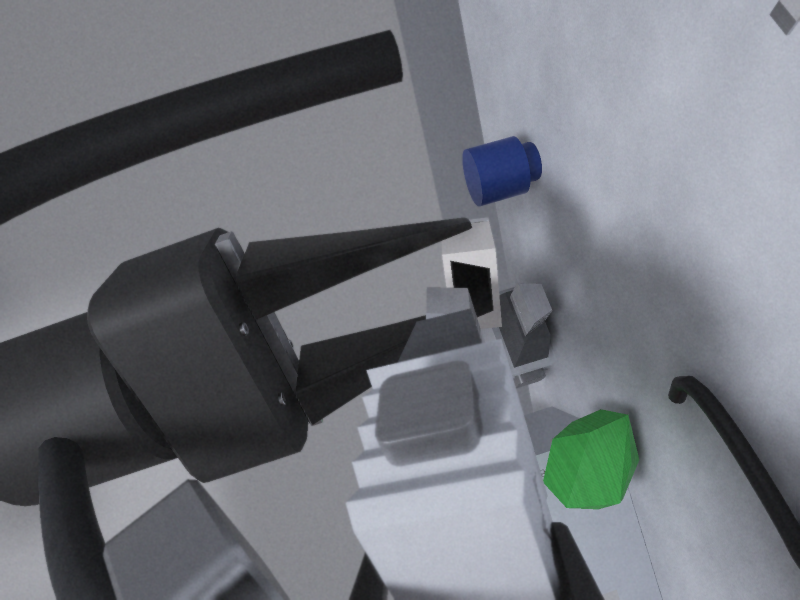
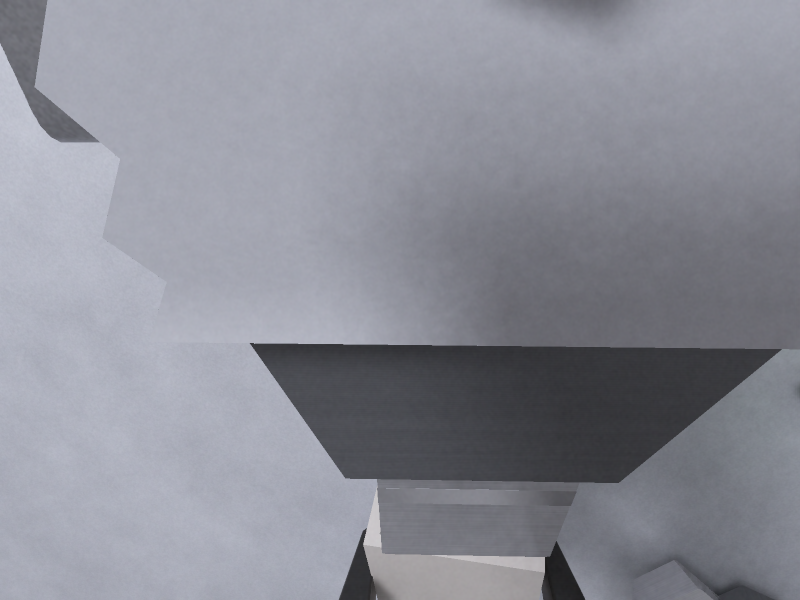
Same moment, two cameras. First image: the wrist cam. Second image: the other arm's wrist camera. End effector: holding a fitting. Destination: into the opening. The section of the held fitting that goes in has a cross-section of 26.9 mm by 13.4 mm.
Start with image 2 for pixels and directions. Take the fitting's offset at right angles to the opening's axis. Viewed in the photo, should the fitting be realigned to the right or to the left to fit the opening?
Left
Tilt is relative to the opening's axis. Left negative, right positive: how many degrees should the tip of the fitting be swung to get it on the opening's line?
4°
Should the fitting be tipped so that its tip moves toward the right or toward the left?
Its tip should move toward the right.
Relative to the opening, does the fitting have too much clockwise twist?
No.
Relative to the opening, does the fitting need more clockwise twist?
Yes.
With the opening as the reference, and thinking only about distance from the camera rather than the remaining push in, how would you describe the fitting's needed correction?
Further from the camera
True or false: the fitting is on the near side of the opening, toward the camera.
True
